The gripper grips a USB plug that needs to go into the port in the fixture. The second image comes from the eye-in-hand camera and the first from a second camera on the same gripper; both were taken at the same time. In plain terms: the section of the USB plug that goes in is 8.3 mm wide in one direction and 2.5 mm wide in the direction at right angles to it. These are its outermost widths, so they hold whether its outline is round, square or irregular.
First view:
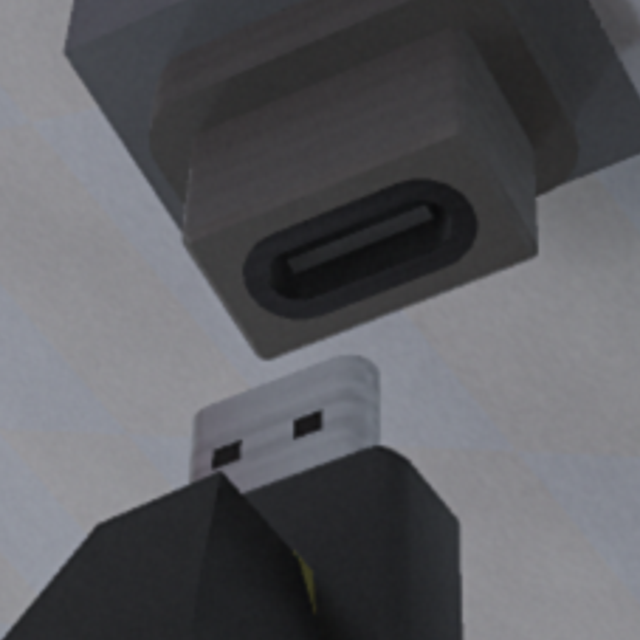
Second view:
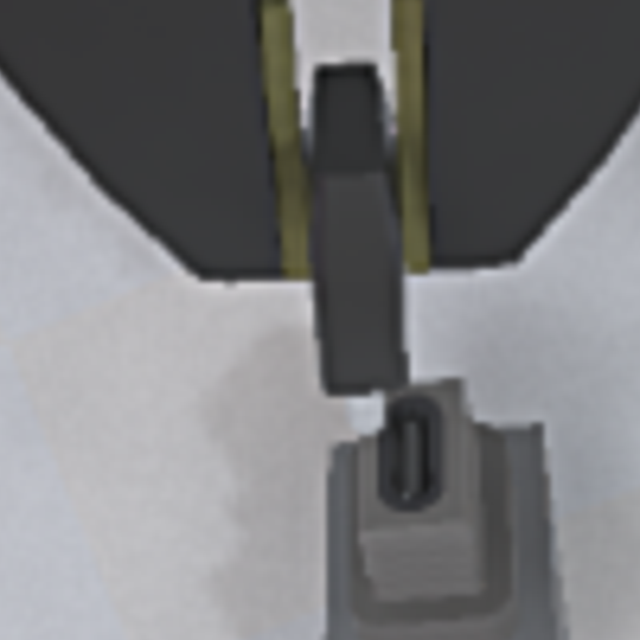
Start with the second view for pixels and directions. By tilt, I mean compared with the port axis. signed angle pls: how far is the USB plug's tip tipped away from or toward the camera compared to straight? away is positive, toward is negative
+5°

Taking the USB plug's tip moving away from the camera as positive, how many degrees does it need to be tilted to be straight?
-5°

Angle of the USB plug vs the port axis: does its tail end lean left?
No

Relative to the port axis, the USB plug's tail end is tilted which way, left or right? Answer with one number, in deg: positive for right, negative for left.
7

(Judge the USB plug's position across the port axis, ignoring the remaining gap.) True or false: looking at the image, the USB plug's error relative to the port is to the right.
False

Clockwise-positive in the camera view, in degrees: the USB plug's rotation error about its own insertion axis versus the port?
-3°

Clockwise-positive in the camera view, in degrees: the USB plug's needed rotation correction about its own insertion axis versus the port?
3°

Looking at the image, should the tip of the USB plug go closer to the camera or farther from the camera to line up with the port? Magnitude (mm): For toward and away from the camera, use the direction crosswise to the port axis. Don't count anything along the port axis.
Farther, 2.0 mm

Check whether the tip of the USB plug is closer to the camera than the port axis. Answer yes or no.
Yes

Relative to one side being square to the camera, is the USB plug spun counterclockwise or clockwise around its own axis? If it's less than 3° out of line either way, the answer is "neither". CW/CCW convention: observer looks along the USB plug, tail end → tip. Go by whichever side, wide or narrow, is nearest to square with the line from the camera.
neither
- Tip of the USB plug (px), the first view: (285, 396)
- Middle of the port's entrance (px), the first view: (359, 250)
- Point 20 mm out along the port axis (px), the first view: (348, 565)
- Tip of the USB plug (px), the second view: (364, 385)
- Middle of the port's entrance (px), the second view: (410, 452)
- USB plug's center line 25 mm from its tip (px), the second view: (348, 127)
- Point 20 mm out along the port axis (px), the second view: (360, 260)
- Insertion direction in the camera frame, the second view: [0.23, 0.70, 0.68]
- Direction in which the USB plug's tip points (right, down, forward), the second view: [0.09, 0.67, 0.74]
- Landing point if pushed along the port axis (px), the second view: (390, 480)
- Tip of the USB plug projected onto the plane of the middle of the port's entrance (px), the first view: (295, 244)

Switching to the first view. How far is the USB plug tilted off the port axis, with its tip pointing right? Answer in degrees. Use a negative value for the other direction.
-1

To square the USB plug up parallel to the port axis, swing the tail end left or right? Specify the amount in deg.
Left, 1°
